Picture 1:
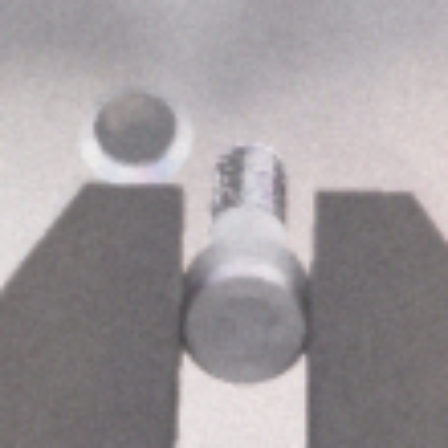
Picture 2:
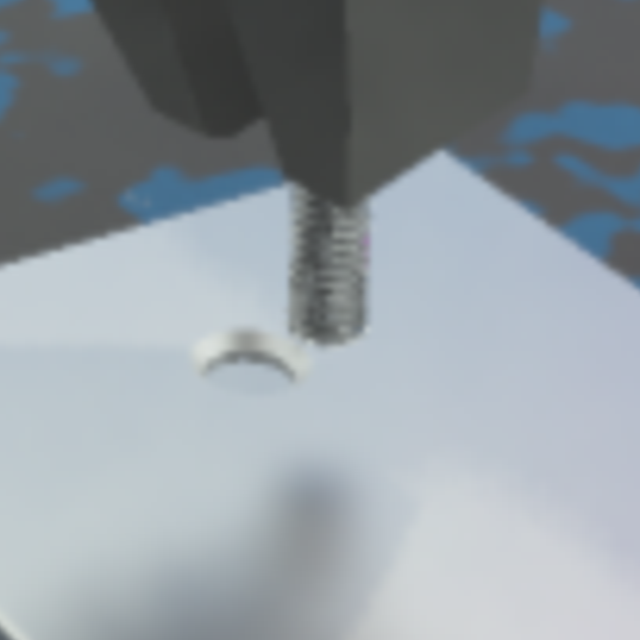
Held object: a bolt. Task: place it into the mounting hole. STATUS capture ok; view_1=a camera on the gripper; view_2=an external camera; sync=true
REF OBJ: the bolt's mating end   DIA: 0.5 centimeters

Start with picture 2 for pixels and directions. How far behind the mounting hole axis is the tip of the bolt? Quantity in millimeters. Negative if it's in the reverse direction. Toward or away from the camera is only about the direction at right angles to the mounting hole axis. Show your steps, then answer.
Picture 2: leading end at [326, 332], mounting hole at [250, 362]
Picture 1: leading end at [249, 174], mounting hole at [136, 136]
Let g be the gap along the axis, d the offset away from picture 2's camera, and s the offset to the right in picture 2
s ≈ 4.5 mm
In picture 2 it looks 2.2 mm out along the axis: 0.84 g + 0.54 d - 0.01 s = 2.2
In picture 1 it looks 3.5 mm out along the axis: 0.42 g - 0.66 d - 0.62 s = 3.5
Solving: g = 6.2 mm, d = -5.6 mm
Answer: -5.6
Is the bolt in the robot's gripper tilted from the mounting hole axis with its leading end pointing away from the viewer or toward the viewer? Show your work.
Leading end at [326, 332]
10 mm back along its center line: [332, 182]
If it were straight, that would be at [337, 191]
The difference has a component of 9.9 px away from the viewer
At about 8.21 px/mm, that's 9.9 / 8.21 = 1.2 mm
Its back end leans asin(1.2 / 10) = 7° that way, so its leading end points toward the viewer
Answer: toward
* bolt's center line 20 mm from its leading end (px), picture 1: [245, 308]
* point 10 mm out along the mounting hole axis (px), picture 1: [144, 201]
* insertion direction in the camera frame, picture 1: [-0.15, -0.43, 0.89]
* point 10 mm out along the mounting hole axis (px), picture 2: [259, 227]
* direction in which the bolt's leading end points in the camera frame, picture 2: [0.02, 0.94, 0.33]
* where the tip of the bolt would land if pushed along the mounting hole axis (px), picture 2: [319, 416]
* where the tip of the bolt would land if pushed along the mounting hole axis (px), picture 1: [241, 135]
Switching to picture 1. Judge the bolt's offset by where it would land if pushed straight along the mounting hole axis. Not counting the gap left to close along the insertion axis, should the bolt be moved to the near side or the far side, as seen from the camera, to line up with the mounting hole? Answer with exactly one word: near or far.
near
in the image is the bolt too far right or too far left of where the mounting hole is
too far right
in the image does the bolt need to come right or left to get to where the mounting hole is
left
